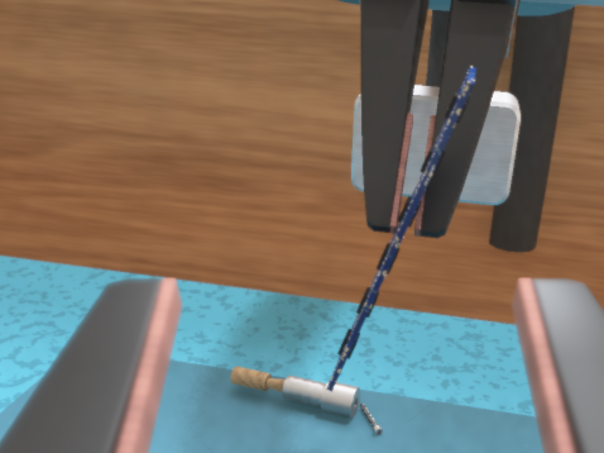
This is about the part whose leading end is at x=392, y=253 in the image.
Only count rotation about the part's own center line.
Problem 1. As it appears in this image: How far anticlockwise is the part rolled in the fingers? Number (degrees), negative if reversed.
-19

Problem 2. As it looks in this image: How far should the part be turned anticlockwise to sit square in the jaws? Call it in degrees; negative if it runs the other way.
19

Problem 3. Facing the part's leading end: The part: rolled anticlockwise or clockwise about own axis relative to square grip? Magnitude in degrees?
clockwise, 19°

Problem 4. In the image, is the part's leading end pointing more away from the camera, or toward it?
toward
